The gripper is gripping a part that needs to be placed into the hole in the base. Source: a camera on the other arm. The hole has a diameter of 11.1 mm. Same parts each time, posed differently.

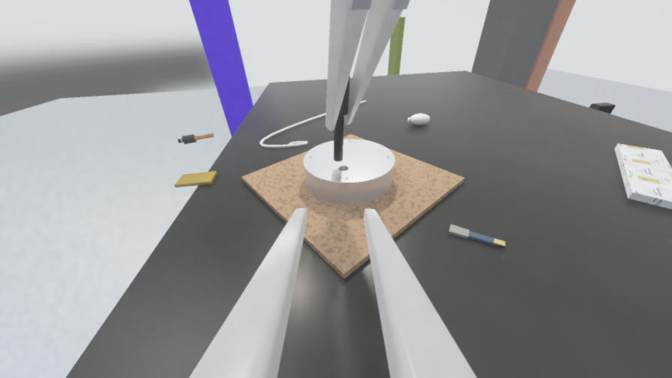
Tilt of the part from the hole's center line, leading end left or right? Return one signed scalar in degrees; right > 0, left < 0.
-3
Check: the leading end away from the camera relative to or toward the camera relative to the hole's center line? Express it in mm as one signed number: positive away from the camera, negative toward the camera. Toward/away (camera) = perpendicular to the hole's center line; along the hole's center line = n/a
3
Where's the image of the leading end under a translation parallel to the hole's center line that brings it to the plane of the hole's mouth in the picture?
(338, 167)

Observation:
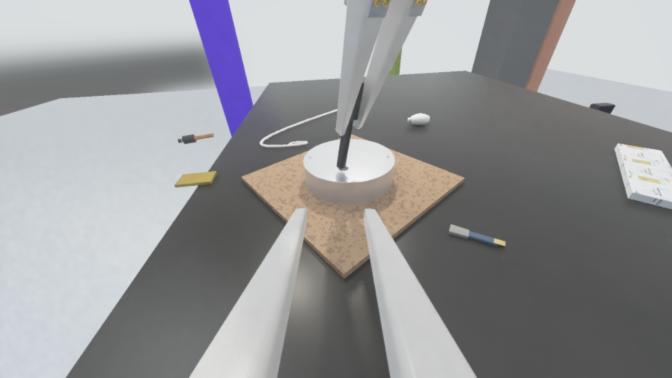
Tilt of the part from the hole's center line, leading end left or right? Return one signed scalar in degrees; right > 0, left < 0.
-10
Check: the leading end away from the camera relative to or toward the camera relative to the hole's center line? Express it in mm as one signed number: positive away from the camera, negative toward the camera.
-8
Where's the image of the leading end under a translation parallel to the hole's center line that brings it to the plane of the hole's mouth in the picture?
(340, 171)

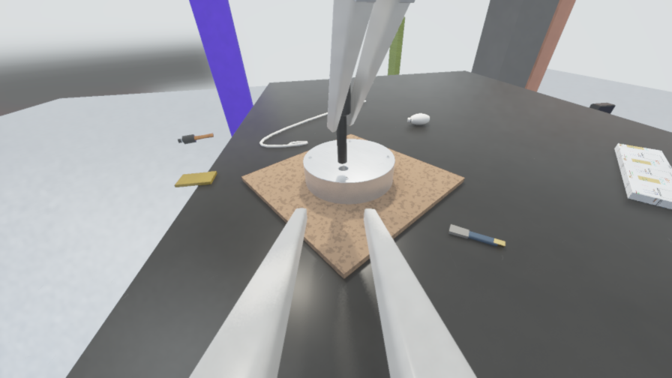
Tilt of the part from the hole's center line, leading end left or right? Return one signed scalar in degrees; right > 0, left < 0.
0
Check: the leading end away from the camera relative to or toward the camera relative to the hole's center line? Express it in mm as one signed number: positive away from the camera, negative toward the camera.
-8
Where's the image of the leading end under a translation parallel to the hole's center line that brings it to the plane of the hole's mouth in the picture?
(342, 172)
